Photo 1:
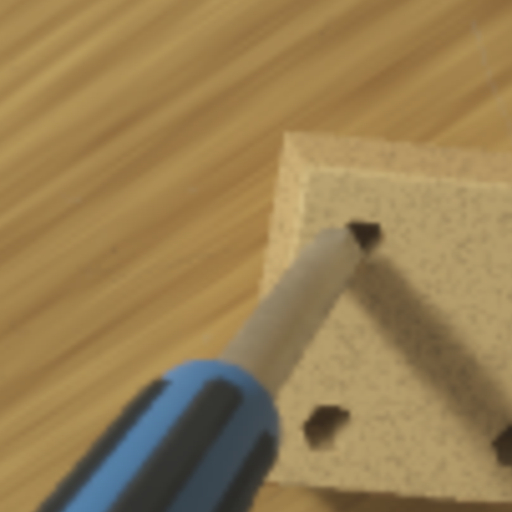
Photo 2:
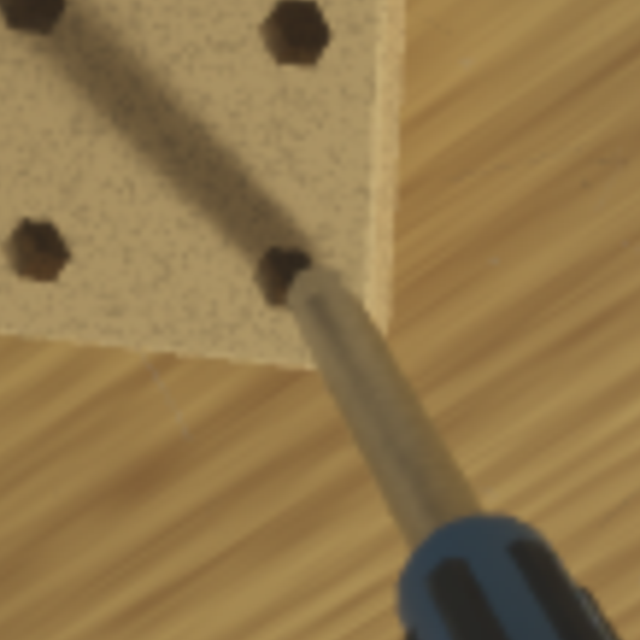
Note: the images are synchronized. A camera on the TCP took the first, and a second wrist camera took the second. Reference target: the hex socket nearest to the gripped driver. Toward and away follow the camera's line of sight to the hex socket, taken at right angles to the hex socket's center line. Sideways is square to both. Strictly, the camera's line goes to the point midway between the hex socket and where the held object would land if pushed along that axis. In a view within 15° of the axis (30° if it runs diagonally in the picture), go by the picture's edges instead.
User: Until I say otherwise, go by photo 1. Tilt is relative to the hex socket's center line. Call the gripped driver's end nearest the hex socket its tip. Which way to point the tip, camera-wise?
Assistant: Toward the camera.
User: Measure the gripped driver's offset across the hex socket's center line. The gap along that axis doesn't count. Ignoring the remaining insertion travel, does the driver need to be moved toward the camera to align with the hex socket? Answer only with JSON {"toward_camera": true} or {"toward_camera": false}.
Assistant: {"toward_camera": false}
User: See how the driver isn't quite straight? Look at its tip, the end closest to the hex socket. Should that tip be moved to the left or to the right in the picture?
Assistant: Left
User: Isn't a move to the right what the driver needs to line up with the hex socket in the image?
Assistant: Yes
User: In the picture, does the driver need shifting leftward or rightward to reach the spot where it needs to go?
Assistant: It needs shifting rightward.
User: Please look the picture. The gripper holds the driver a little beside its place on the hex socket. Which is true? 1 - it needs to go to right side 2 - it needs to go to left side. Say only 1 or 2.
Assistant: 1
